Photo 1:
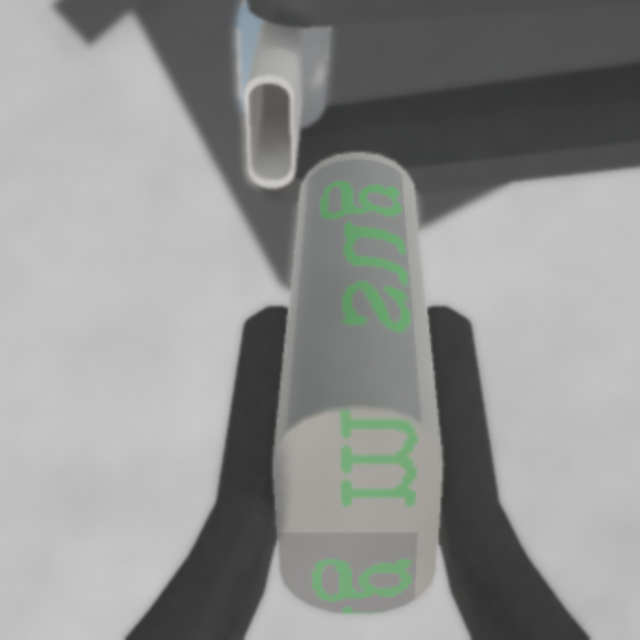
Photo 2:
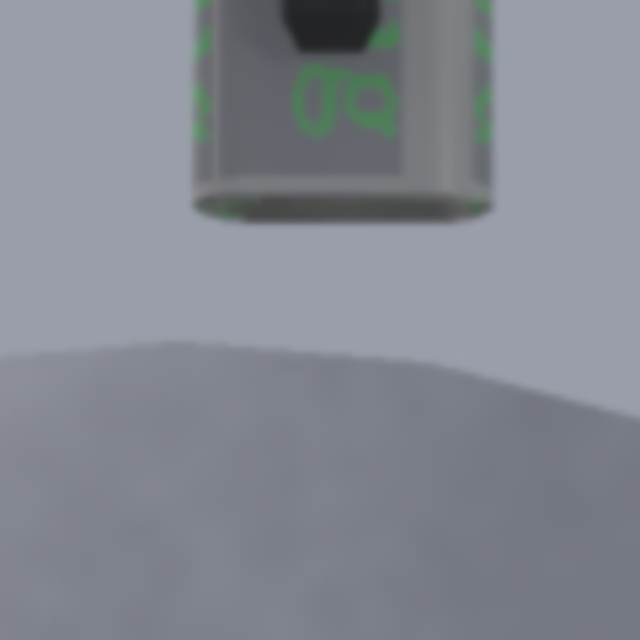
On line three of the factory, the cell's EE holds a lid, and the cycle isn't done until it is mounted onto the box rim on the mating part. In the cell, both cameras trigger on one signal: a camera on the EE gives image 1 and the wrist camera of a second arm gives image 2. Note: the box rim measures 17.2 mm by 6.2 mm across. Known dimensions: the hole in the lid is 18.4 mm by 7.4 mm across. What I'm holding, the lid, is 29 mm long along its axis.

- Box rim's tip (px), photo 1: (270,133)
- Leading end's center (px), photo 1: (357,240)
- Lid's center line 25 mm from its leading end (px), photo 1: (357,464)
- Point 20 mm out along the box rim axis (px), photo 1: (251,243)
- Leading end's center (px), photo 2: (343,210)
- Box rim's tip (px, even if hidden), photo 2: (346,472)
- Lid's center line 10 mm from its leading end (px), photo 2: (343,82)
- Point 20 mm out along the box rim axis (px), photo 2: (346,230)
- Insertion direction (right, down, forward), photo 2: [0.00, 1.00, -0.06]
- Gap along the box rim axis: 19.5 mm
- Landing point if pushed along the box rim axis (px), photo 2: (342,463)
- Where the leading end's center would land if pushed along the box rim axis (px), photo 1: (357,134)

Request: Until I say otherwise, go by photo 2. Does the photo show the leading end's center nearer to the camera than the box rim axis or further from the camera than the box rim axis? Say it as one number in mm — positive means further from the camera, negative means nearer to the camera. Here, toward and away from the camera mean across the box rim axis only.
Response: -11.3

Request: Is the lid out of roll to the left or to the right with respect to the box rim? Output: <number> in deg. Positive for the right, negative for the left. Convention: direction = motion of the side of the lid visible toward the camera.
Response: 1

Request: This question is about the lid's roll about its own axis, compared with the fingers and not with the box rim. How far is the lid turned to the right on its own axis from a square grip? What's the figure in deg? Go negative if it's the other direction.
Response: 0

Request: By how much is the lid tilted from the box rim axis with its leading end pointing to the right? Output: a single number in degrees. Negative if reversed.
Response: 0
